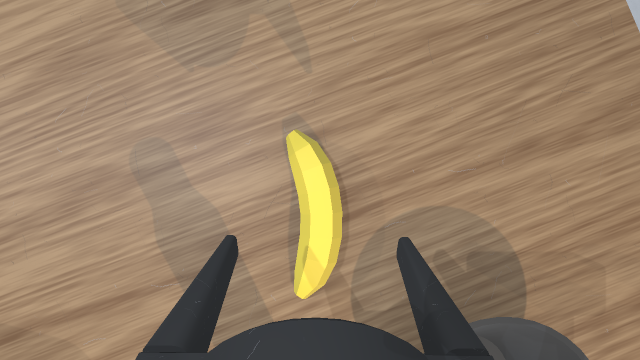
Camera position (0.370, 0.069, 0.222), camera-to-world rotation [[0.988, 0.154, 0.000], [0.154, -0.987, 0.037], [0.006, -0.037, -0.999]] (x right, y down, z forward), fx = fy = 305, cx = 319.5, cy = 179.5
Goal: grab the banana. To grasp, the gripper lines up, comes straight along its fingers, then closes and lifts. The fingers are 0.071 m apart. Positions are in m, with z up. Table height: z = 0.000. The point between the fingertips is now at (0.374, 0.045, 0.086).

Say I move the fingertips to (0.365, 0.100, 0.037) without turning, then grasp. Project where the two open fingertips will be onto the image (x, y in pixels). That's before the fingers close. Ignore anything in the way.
(259, 139) and (375, 140)

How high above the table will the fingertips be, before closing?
0.037 m

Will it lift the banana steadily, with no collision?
No.
